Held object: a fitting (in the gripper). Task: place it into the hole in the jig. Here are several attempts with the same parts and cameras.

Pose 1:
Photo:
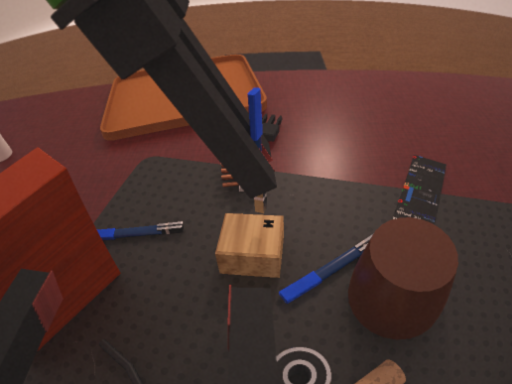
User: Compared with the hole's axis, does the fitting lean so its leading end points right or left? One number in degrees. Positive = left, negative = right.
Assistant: 1
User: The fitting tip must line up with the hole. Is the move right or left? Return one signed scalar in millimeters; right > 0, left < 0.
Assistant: 4.0
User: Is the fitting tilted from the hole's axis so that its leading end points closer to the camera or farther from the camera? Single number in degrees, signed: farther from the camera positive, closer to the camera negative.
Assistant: -3
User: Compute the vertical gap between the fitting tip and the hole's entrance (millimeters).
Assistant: 10.8

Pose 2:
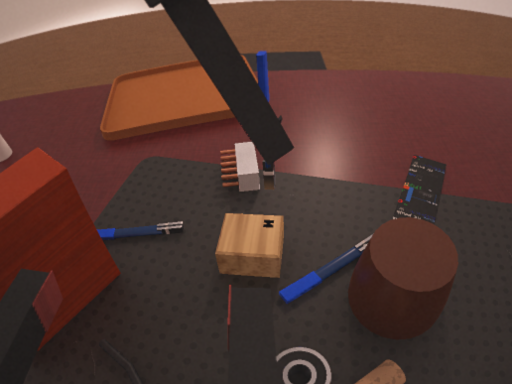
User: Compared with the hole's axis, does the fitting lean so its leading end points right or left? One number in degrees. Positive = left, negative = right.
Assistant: -1
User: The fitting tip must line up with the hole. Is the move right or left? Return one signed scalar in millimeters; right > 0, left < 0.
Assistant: -2.0
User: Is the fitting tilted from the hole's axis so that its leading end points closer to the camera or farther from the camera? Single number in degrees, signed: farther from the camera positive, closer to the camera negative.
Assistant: -8
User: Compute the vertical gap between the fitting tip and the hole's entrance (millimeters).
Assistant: 28.6

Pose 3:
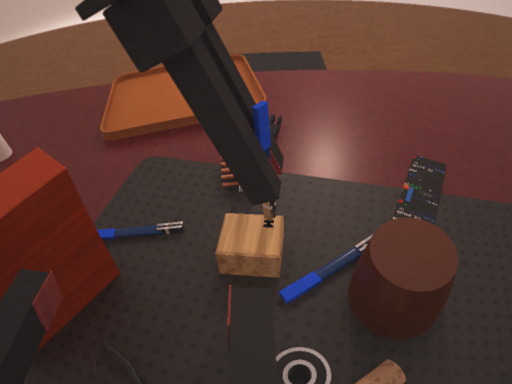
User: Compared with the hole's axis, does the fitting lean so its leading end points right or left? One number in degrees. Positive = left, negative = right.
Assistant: -2
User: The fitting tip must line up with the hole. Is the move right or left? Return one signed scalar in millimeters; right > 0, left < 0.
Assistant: -1.3
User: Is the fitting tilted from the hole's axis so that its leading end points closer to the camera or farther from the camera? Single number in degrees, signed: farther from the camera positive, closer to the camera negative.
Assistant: -3
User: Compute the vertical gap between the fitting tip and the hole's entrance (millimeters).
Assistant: 3.5

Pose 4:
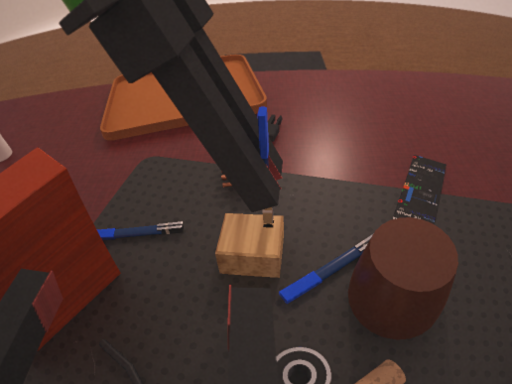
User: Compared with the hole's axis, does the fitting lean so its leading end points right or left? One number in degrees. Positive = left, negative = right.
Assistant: 0
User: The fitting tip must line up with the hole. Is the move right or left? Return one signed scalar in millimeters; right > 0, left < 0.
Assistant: 0.0
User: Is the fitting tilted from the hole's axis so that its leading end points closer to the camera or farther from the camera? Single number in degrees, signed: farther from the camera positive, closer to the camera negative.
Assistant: 0
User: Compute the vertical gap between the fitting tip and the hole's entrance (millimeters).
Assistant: 2.9
